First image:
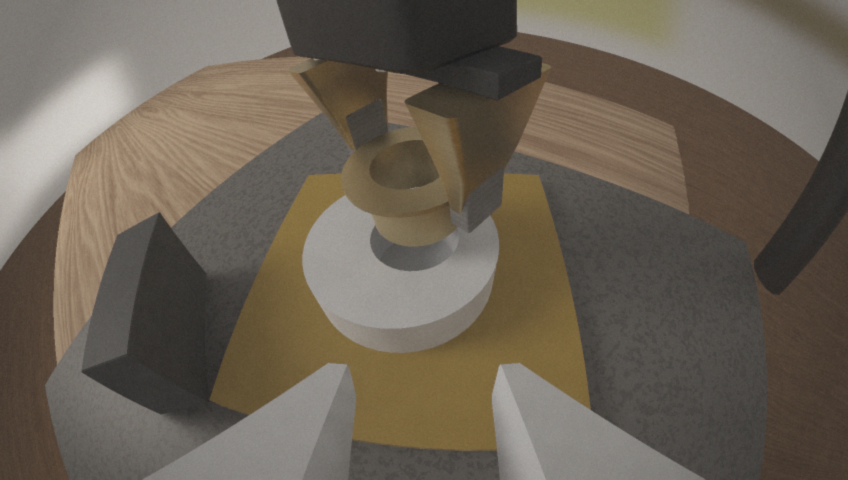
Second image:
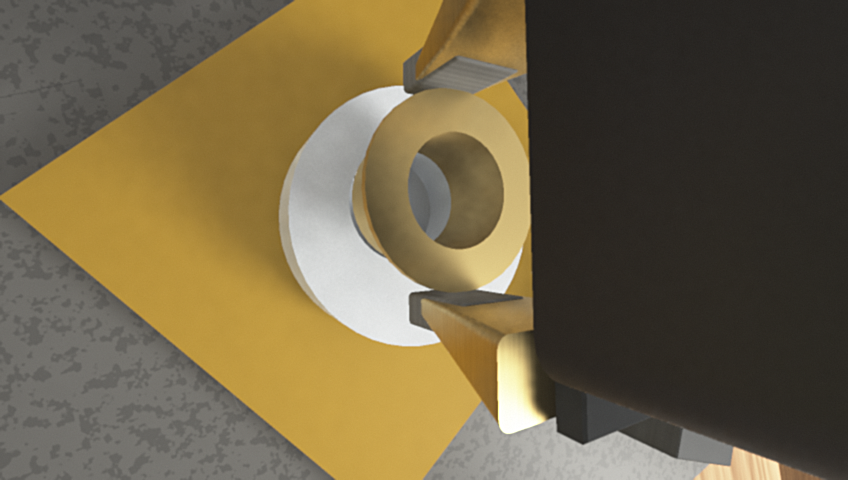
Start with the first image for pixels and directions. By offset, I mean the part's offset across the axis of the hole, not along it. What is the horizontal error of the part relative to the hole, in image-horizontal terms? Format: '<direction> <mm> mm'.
right 3.0 mm
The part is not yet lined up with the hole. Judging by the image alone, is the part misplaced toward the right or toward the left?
Toward the right
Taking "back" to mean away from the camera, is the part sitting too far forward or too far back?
too far back
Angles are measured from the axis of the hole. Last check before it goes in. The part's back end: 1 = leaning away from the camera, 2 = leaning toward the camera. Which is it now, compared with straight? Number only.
2
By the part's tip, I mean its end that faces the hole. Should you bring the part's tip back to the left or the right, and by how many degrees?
The left, 4°
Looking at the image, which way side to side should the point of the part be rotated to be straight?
Left
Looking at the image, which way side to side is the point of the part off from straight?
Right
